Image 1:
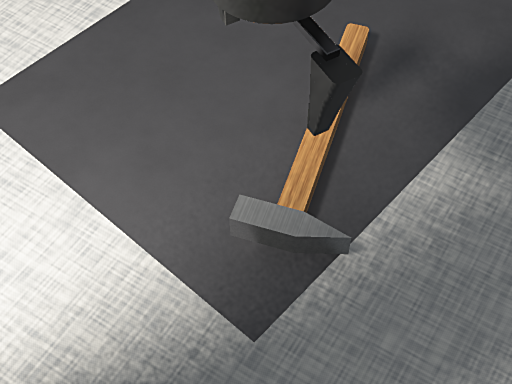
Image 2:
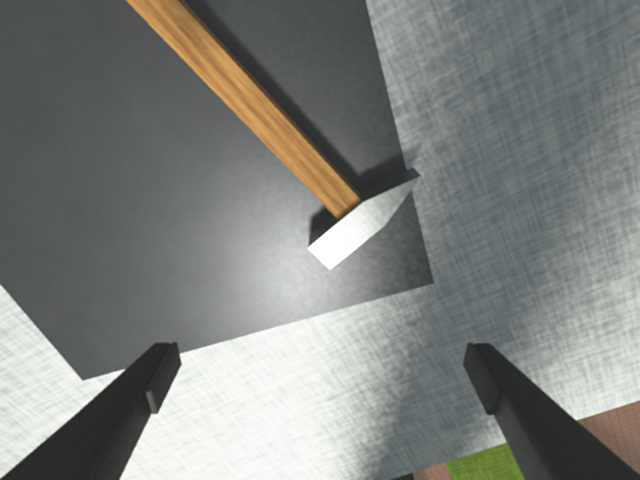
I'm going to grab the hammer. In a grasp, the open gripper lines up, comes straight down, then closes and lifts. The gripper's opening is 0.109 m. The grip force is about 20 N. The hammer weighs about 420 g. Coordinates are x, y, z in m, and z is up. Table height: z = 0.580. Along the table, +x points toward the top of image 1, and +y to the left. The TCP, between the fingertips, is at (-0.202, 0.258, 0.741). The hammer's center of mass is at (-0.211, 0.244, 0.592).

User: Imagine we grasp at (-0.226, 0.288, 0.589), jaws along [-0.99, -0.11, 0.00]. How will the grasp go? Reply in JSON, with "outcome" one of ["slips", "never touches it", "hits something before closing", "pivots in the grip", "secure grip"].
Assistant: {"outcome": "slips"}
